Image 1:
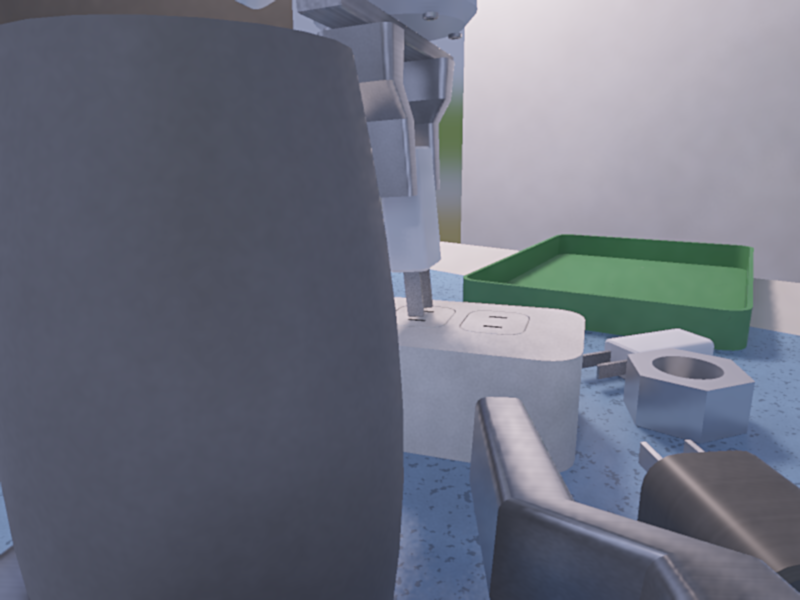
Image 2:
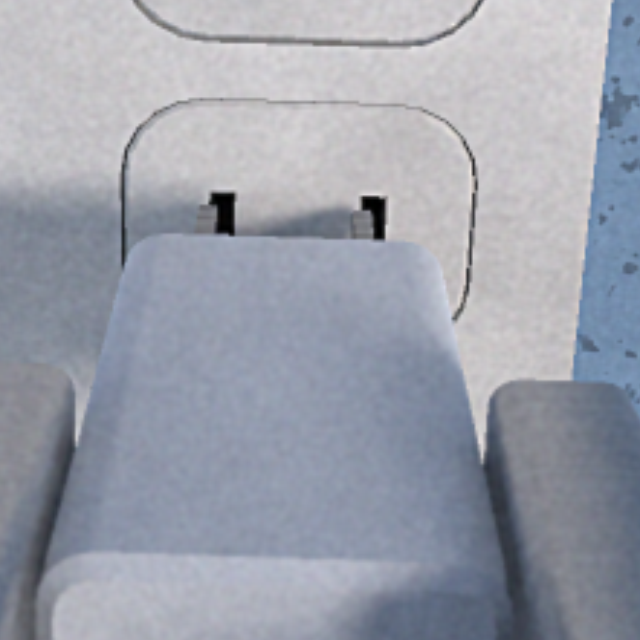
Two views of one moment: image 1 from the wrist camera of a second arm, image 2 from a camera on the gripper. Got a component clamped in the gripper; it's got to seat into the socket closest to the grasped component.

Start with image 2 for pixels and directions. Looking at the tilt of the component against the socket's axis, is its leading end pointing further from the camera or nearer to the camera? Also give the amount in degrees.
Further, 6.1°
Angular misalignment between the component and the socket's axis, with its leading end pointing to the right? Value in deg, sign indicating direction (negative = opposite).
-0.3
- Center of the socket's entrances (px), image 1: (421,315)
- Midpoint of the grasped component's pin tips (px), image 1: (420,312)
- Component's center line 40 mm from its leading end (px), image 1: (410,208)
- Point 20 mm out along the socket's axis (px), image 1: (421,265)
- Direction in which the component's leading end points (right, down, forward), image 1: [0.11, 0.97, 0.21]
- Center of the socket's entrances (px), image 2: (297,231)
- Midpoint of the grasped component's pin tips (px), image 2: (283,241)
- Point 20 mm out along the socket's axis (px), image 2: (294,355)
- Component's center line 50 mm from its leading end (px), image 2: (275,573)
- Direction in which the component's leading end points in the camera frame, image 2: [0.02, -0.28, 0.96]
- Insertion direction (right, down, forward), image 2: [0.02, -0.38, 0.93]
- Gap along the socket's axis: 1.7 mm
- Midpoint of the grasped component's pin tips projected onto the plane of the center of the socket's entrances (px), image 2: (284,232)
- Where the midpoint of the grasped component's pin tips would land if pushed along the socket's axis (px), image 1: (420,316)
